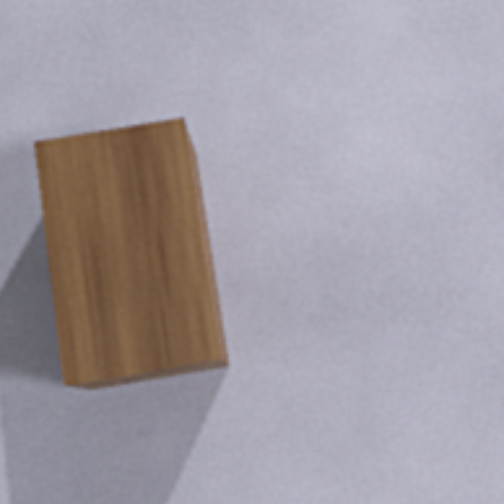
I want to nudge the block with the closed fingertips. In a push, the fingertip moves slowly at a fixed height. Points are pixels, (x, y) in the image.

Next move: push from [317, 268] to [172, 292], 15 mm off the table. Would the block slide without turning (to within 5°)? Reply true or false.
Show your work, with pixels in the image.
In the image, it goes mostly left.
The center of mass is at [136, 259].
The push's line passes below the center of mass.
Pushing left, below the center of mass, turns it clockwise.
Answer: false
